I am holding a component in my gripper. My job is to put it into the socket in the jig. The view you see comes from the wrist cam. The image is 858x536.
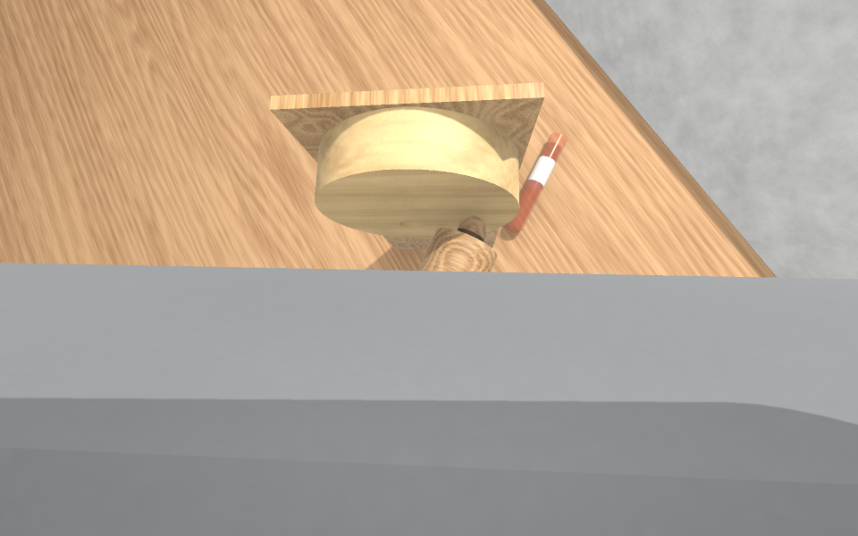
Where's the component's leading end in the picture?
(477,220)
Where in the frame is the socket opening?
(412,224)
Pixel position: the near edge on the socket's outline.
(411,220)
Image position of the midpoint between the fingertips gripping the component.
(442,292)
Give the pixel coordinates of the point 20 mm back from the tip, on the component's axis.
(458,260)
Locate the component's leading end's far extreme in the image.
(476,222)
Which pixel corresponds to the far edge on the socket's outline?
(413,228)
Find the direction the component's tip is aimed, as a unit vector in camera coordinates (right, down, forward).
[0.42, -0.90, 0.14]
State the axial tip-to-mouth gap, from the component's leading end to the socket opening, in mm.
1.7 mm
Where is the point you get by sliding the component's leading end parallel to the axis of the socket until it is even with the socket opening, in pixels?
(477,216)
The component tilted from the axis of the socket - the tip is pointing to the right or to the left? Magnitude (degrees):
right, 23°
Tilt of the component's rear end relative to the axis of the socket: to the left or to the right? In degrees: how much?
left, 23°
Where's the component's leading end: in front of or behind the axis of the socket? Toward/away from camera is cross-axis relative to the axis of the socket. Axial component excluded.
in front
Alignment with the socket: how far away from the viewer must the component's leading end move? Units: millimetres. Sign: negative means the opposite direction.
13.8
